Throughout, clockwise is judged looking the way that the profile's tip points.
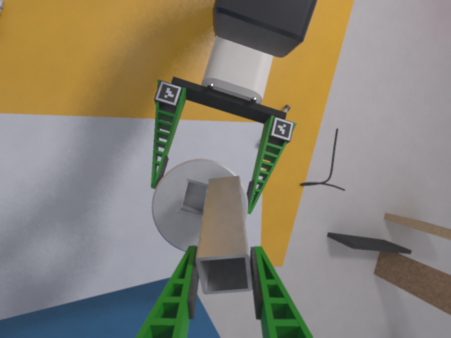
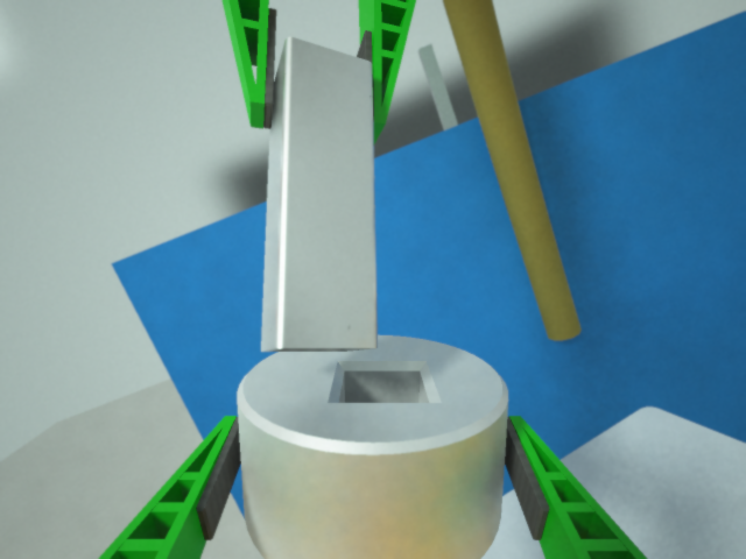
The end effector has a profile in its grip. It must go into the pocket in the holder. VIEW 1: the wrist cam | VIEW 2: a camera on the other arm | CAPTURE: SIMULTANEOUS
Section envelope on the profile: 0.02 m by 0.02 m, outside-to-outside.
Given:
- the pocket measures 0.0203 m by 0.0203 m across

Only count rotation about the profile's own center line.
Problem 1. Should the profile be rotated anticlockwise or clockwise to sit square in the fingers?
Clockwise
